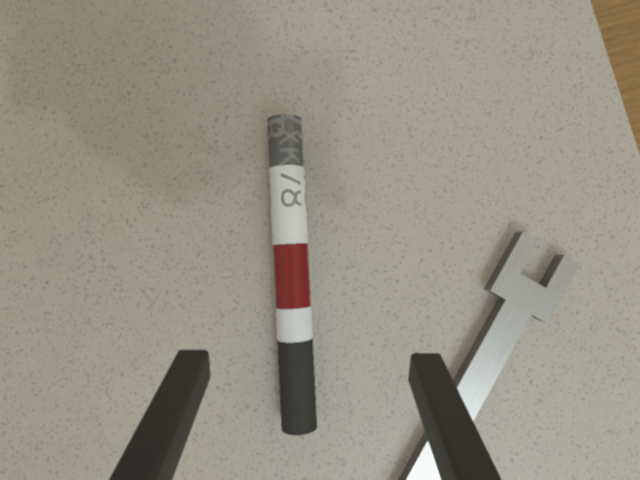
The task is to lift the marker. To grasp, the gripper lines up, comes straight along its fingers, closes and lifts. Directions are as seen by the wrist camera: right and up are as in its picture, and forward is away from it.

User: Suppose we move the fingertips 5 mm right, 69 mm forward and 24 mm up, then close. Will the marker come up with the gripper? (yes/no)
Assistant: yes

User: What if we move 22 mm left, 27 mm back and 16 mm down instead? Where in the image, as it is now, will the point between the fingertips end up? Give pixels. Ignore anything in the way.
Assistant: (214, 470)

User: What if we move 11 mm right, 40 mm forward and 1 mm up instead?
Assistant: (341, 332)

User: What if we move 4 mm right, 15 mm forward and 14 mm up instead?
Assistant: (321, 311)
